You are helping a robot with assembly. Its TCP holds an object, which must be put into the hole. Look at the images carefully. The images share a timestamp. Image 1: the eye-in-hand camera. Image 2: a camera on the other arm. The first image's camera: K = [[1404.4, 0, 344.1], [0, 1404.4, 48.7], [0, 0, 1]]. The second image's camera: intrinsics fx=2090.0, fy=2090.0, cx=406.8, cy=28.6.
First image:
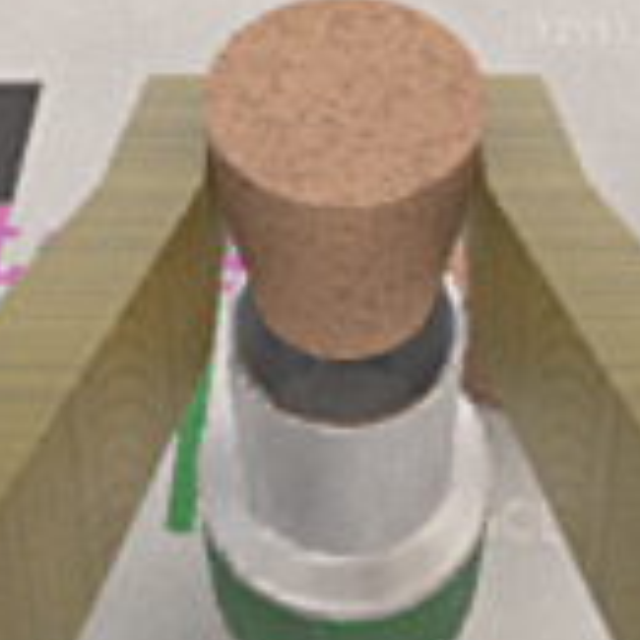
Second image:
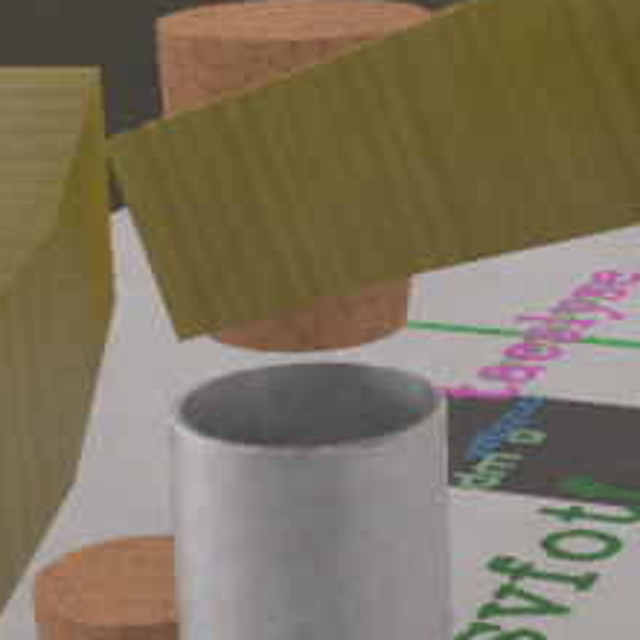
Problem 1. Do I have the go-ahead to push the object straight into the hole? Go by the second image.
Yes. It's lined up and straight, so guide it straight in.
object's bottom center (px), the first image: [344, 278]
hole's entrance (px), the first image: [344, 320]
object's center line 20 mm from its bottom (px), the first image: [344, 179]
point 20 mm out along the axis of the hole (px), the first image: [344, 228]
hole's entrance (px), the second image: [307, 402]
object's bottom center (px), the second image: [304, 321]
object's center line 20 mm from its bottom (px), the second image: [298, 150]
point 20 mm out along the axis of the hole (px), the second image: [300, 232]
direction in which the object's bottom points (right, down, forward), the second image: [0.02, 0.99, 0.15]
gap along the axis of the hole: 9.6 mm
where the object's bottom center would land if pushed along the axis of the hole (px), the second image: [307, 402]
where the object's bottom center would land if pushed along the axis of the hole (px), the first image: [344, 320]
